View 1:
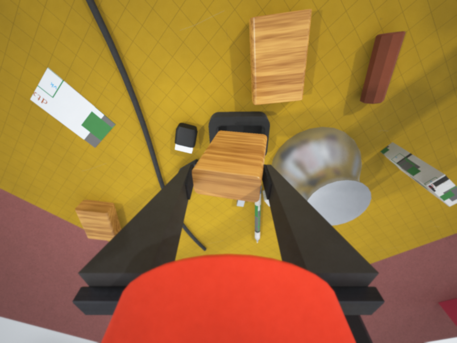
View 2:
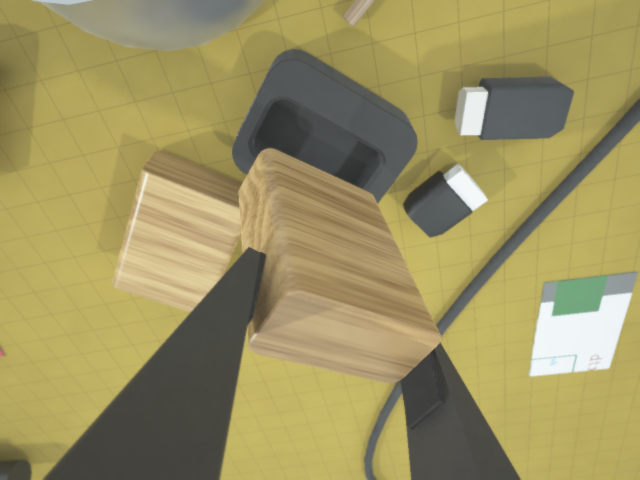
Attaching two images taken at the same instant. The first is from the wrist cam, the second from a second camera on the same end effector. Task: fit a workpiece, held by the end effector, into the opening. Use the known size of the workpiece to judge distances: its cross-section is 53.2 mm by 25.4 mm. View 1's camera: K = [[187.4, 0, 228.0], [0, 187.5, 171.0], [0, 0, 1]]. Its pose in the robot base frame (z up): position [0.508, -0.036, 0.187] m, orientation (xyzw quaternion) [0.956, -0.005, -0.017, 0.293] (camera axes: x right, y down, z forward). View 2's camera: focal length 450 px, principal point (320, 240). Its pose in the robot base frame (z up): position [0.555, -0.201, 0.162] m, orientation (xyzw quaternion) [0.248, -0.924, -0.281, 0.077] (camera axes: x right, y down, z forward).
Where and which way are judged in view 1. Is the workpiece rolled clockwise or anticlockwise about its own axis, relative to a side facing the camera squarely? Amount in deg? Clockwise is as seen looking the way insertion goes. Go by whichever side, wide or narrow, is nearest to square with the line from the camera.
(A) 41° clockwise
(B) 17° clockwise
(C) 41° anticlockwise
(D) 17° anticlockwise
D
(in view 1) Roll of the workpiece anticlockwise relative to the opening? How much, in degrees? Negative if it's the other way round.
-1
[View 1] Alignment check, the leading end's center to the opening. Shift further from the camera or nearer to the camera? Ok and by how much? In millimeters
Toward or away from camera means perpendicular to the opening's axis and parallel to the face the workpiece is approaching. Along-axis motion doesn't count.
Further, 6.4 mm
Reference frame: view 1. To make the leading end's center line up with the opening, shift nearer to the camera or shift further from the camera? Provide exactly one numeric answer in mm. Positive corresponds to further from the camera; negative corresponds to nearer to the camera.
6.4
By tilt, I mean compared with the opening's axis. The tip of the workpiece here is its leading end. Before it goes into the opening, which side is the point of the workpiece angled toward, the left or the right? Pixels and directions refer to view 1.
It's angled toward the right.
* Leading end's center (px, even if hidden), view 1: (241, 143)
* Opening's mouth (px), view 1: (240, 137)
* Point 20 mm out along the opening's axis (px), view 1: (240, 144)
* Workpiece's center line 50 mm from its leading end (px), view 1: (231, 168)
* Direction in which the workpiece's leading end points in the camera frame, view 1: [0.22, -0.56, 0.80]
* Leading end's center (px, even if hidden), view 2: (308, 196)
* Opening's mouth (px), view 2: (317, 154)
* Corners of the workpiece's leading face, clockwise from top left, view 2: (264, 145), (376, 196), (344, 238), (236, 196)
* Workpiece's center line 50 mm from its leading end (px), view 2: (332, 282)
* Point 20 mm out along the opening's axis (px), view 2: (317, 173)
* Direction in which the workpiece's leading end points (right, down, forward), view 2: [-0.17, -0.62, 0.76]
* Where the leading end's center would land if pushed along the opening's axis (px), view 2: (309, 165)
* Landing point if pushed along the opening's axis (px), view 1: (240, 132)
